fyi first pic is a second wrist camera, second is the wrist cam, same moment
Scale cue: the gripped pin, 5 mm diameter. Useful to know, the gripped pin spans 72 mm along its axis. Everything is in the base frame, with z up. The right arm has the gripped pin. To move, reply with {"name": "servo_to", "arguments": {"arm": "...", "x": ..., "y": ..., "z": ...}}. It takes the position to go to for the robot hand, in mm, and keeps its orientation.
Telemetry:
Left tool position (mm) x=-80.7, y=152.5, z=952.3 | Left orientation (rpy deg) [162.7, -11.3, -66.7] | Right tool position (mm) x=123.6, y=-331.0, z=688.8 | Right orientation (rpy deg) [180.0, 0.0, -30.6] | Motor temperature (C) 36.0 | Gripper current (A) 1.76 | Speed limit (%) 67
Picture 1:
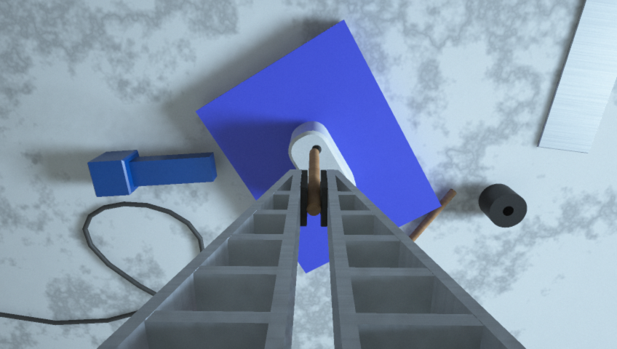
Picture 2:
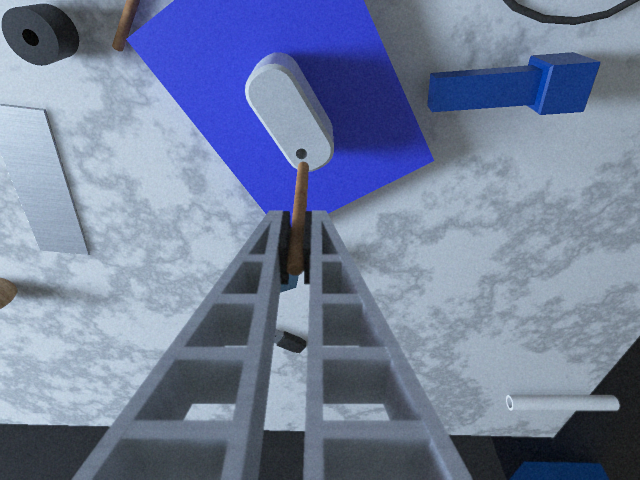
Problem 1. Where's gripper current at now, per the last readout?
1.76 A
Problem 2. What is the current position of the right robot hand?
x=123.6, y=-331.0, z=688.8
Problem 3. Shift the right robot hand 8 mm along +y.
{"name": "servo_to", "arguments": {"arm": "right", "x": 123.6, "y": -323.0, "z": 688.8}}
